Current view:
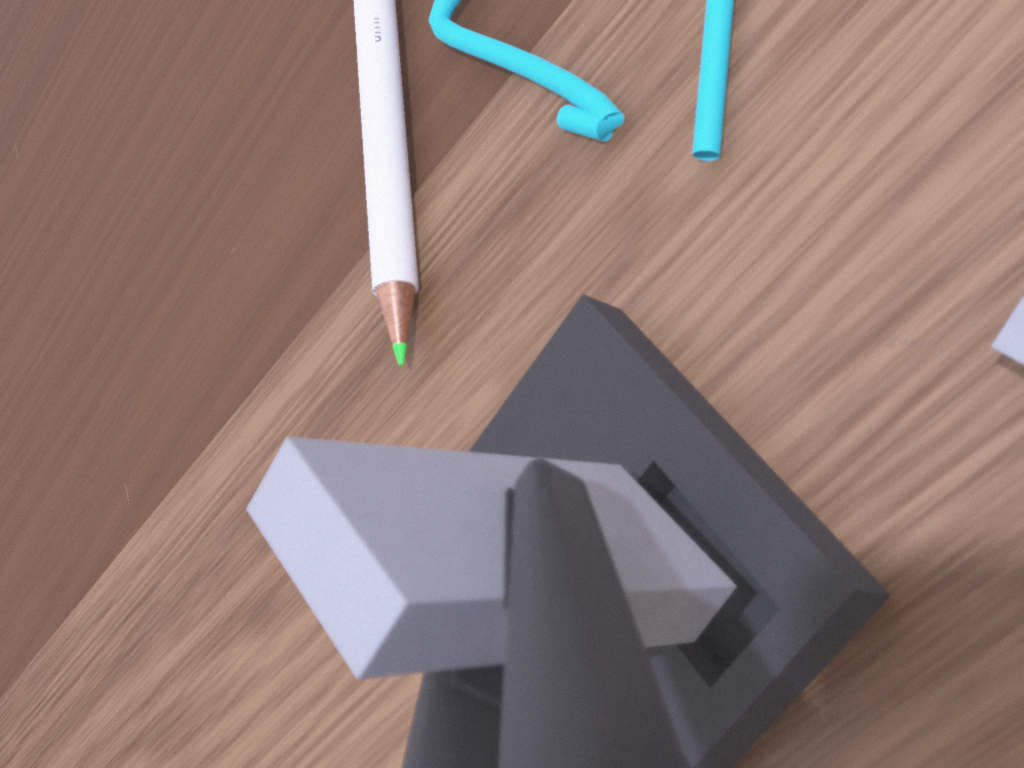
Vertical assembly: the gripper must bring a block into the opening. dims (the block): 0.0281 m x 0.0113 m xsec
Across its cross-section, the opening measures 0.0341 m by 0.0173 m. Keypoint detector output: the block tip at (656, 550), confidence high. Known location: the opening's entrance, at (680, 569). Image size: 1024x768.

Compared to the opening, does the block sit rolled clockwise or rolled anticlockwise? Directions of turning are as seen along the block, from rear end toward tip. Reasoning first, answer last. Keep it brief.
Across its tip, its midline runs from (636, 577) to (676, 522)
Matched to the opening, that would run from (636, 576) to (677, 523)
So it's rolled about 2° anticlockwise
=> Anticlockwise
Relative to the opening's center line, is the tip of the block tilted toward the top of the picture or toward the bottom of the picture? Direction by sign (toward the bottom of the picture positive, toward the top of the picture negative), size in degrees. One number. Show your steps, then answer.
Tip at (656, 550)
50 mm back along its center line: (428, 551)
If it were straight, that would be at (420, 510)
The difference has a component of 39.7 px toward the bottom of the picture
At about 8.06 px/mm, that's 39.7 / 8.06 = 4.9 mm
Its rear end leans asin(4.9 / 50) = 6° that way, so its tip points toward the top of the picture
=> -6
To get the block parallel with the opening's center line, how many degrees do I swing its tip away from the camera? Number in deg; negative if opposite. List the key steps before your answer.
Tip at (656, 550)
50 mm back along its center line: (428, 551)
If it were straight, that would be at (420, 510)
The difference has a component of 12.9 px nearer to the camera
At about 5.37 px/mm, that's 12.9 / 5.37 = 2.4 mm
Its rear end leans asin(2.4 / 50) = 3° that way, so its tip points further from the camera
=> -3
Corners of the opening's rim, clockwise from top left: (653, 460), (780, 608), (709, 688), (593, 535)
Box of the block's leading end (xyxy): [583, 464, 737, 641]
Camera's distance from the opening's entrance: 19.3 cm
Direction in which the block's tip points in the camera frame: [0.66, 0.10, 0.75]
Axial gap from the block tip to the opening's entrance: 7.4 mm
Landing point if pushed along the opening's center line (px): (683, 555)
